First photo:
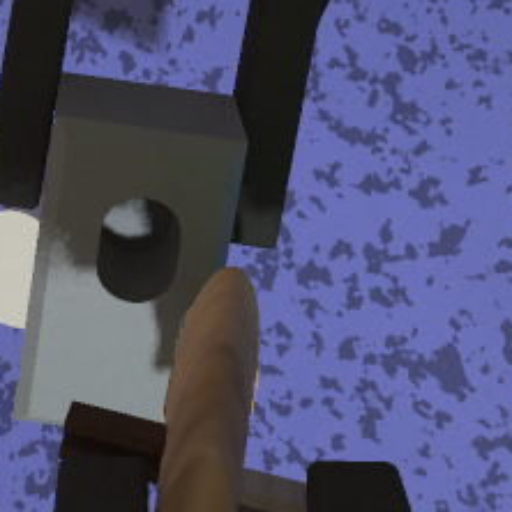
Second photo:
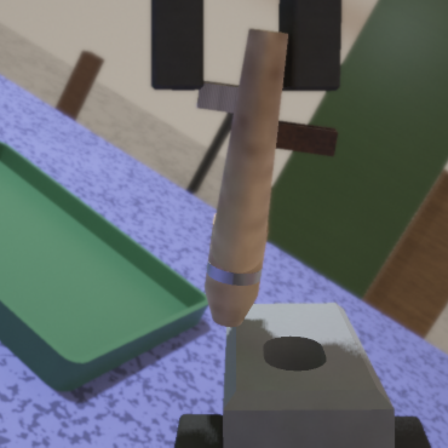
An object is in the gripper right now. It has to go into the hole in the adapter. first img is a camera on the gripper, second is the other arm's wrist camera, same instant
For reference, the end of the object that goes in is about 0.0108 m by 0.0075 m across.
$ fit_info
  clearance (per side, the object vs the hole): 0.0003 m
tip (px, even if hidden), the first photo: (218, 334)
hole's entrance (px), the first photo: (138, 250)
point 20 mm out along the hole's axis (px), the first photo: (143, 358)
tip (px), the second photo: (227, 316)
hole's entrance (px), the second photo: (293, 352)
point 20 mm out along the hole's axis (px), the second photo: (292, 200)
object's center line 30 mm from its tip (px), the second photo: (257, 106)
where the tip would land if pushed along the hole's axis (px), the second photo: (227, 335)
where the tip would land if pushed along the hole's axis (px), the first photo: (215, 320)
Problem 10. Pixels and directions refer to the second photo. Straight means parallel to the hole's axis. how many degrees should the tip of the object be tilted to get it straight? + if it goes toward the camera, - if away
+7.0°
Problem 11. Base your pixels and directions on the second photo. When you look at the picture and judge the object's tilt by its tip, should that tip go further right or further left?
The tip should go further right.
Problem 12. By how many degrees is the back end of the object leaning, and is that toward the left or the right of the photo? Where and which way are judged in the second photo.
9.0°, toward the right.
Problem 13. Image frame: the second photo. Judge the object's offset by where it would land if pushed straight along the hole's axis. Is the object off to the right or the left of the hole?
It's off to the left.
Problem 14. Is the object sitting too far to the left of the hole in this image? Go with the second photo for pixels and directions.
Yes
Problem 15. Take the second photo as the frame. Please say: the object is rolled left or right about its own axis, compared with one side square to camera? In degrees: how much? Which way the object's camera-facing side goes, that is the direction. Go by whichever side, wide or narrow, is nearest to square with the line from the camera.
right, 0.6 degrees
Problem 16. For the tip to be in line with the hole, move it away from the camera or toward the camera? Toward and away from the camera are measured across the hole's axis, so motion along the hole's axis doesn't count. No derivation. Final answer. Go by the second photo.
toward
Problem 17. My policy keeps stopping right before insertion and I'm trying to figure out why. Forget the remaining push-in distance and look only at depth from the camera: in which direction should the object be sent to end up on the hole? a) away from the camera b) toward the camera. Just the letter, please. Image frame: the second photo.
b
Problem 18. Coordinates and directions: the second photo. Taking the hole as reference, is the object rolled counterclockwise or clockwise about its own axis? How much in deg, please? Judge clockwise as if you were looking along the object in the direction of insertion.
clockwise, 1.9 degrees
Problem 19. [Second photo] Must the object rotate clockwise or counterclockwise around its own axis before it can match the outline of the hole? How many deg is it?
counterclockwise, 1.9 degrees
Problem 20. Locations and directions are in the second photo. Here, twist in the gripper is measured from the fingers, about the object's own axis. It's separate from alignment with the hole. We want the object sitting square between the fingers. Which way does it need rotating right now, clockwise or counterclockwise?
It needs rotating counterclockwise, by 11.0°.
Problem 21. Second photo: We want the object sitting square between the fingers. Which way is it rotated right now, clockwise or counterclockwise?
Right now it's rotated clockwise, by 11.0°.
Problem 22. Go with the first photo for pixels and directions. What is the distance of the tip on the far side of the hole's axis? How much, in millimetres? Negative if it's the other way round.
8.3
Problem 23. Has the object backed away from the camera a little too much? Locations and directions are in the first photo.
Yes
